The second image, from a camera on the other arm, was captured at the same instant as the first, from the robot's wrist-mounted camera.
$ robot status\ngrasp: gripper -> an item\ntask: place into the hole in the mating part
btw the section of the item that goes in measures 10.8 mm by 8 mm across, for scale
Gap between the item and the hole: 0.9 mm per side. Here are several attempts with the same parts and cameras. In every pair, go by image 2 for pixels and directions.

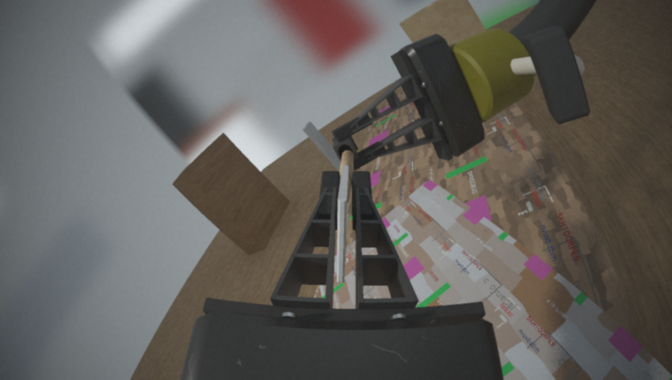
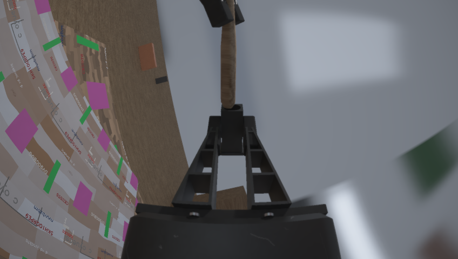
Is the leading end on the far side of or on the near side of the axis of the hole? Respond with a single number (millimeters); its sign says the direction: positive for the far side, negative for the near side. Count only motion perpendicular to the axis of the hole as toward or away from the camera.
0.0
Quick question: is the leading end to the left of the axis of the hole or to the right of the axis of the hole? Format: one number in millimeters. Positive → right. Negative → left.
-3.0
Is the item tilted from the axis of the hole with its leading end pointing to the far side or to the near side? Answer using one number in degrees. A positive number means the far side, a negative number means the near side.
-2
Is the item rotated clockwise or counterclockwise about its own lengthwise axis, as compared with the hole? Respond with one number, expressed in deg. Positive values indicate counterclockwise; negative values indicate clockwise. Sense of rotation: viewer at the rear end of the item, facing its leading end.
-29
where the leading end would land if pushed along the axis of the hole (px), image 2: (228, 107)
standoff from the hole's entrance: 0.2 mm

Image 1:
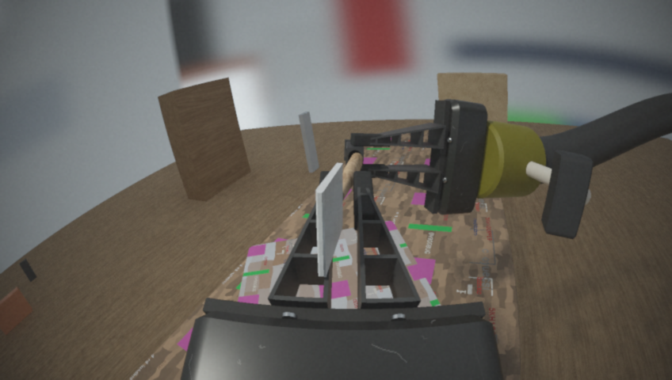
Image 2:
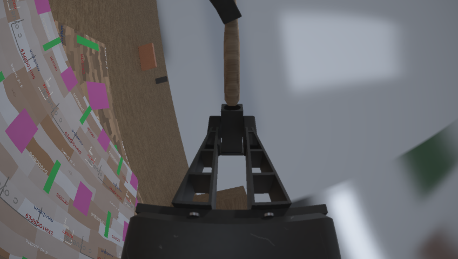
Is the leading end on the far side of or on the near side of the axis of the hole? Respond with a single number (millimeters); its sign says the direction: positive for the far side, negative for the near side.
-1.8
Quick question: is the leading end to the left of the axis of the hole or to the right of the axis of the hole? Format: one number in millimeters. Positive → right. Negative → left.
0.0
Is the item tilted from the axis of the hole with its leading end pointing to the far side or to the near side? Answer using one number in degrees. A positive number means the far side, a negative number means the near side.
-7
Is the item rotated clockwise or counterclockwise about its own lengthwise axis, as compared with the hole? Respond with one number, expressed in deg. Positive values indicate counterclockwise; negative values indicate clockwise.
2
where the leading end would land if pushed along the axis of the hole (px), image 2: (232, 108)
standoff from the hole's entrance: 2.8 mm

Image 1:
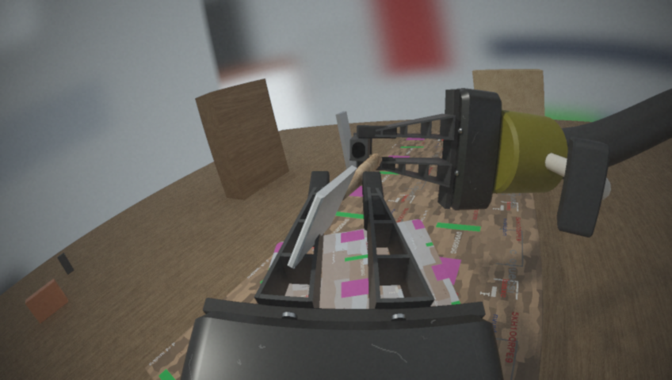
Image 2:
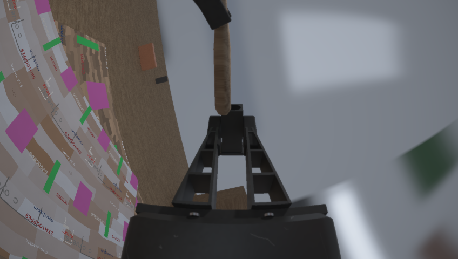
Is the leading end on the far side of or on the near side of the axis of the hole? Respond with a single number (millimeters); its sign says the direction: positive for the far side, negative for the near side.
-13.1
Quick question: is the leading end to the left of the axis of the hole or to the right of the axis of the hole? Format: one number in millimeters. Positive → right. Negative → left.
-6.3
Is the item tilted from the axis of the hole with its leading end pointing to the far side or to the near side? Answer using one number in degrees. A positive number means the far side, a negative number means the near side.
-8
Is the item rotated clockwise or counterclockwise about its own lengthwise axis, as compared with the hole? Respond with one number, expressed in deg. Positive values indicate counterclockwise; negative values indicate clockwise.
-23
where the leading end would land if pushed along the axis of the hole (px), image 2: (223, 115)
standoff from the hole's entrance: 1.3 mm
